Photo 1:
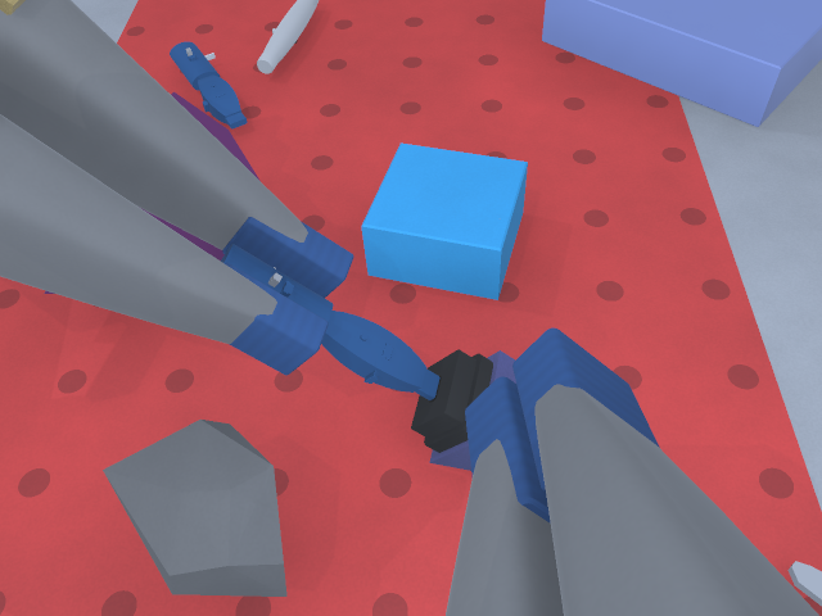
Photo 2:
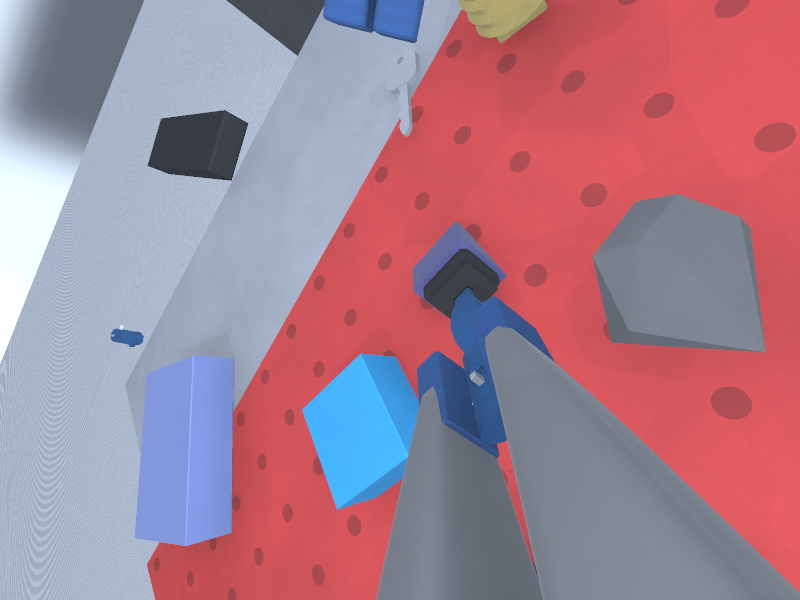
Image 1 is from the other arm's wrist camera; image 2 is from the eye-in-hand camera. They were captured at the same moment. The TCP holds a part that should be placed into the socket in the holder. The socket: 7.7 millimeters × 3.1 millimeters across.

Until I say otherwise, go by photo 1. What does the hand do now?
It's lined up and straight, so push it straight in.
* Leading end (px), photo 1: [434, 388]
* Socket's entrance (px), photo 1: [435, 389]
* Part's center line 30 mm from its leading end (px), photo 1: [343, 335]
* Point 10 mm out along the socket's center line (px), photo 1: [405, 371]
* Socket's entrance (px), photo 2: [463, 295]
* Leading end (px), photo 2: [463, 295]
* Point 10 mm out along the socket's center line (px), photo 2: [467, 308]
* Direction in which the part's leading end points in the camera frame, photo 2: [0.00, -0.45, 0.89]
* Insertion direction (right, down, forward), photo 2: [0.00, -0.45, 0.89]
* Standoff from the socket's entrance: 0.2 mm
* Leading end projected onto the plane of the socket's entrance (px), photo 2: [463, 295]
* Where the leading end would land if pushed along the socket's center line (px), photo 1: [435, 388]
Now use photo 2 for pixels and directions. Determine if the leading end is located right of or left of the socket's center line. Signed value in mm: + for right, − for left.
-0.1
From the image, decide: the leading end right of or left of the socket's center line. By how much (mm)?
Left, 0.1 mm
